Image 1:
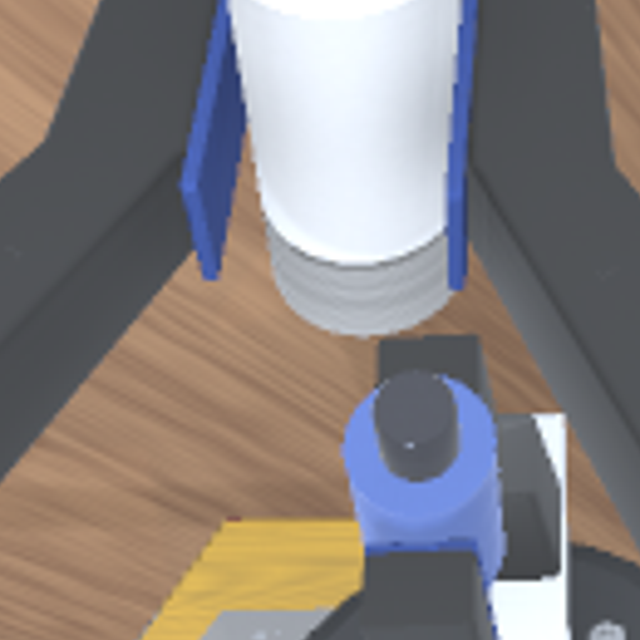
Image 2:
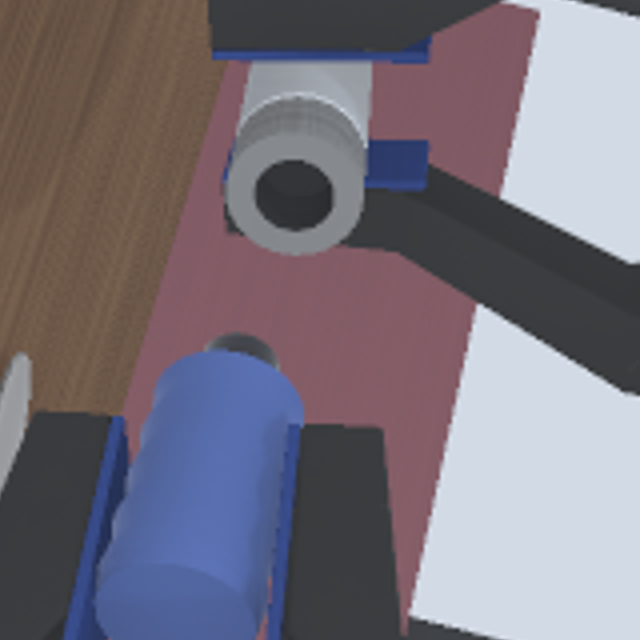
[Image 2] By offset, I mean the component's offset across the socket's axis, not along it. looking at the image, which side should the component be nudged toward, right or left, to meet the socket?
right

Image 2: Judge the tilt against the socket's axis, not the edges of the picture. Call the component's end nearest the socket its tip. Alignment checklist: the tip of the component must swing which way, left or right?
left

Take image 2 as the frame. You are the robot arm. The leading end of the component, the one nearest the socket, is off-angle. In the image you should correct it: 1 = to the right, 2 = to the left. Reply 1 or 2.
2

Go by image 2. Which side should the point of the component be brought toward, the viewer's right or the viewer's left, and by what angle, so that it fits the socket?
The viewer's left, 3°

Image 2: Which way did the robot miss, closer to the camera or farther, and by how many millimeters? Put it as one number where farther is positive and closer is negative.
+2 mm

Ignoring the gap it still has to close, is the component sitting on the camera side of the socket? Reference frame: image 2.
No

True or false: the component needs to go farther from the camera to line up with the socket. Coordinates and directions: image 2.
False

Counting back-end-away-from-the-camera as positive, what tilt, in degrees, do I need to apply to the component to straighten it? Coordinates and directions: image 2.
-2 degrees
